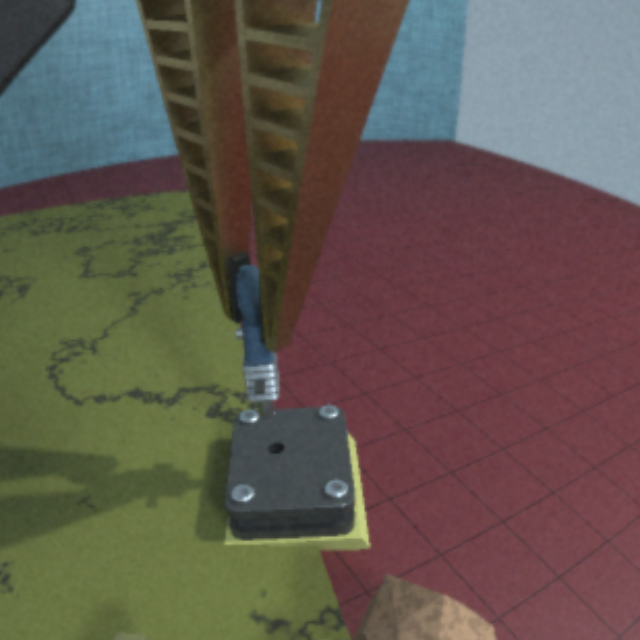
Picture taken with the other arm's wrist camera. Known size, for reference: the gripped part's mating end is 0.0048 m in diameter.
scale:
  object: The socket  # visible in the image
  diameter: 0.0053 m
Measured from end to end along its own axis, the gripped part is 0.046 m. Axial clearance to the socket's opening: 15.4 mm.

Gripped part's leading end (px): (267, 414)
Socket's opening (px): (275, 447)
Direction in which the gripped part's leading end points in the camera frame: [0.09, 0.79, 0.60]
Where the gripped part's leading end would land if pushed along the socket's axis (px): (271, 453)
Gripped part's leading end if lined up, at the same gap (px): (271, 408)
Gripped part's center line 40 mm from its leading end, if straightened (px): (253, 290)

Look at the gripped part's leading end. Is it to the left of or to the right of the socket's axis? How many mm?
Left, 1.5 mm

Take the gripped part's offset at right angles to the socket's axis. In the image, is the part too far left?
Yes
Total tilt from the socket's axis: 2 degrees
